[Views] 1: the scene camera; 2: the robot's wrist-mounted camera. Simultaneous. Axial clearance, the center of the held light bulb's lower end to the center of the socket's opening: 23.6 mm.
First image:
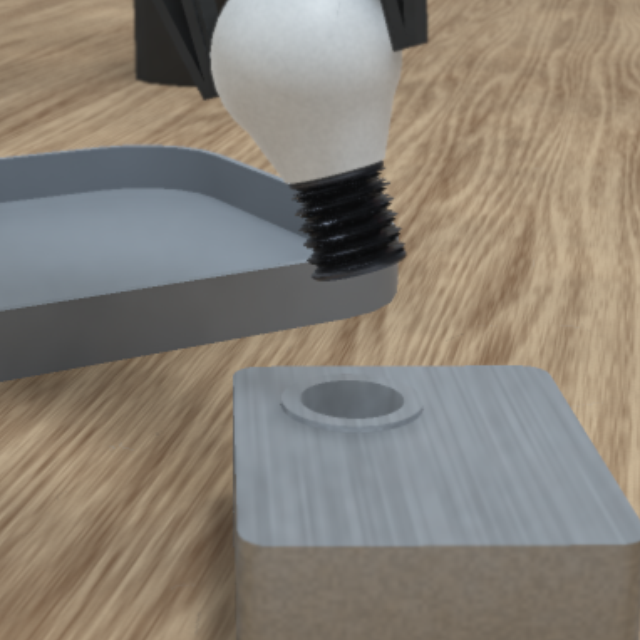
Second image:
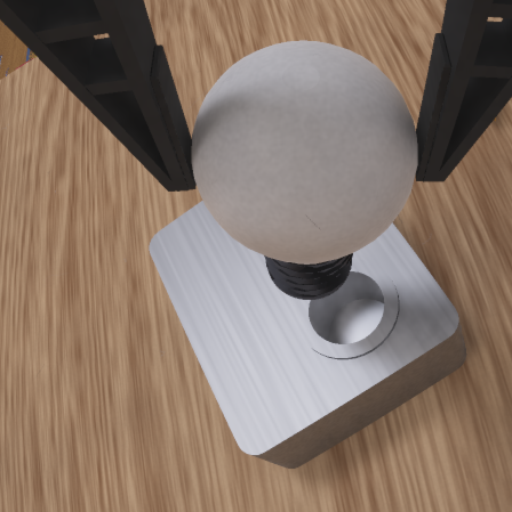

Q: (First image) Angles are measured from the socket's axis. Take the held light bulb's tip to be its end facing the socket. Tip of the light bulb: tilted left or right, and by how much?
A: Right by 15°
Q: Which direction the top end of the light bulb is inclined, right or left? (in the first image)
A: It is inclined to the left.
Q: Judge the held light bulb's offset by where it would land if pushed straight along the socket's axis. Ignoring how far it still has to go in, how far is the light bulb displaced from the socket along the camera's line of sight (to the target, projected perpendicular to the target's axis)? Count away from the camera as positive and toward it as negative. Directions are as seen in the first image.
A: -0.7 mm
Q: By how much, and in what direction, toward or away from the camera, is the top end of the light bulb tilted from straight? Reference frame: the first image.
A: 8° away from the camera
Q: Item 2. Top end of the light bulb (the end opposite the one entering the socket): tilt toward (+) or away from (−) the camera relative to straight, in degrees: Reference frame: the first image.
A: -8°
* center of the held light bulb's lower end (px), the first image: [360, 268]
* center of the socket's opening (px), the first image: [352, 398]
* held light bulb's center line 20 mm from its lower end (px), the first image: [330, 153]
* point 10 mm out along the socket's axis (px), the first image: [353, 343]
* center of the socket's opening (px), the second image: [345, 307]
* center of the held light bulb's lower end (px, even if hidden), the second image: [309, 262]
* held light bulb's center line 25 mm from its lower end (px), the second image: [306, 194]
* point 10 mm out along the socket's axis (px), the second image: [333, 289]
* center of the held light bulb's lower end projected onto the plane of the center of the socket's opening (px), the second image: [341, 306]
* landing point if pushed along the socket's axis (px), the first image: [357, 400]
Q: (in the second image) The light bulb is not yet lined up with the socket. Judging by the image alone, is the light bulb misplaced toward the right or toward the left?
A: Toward the left
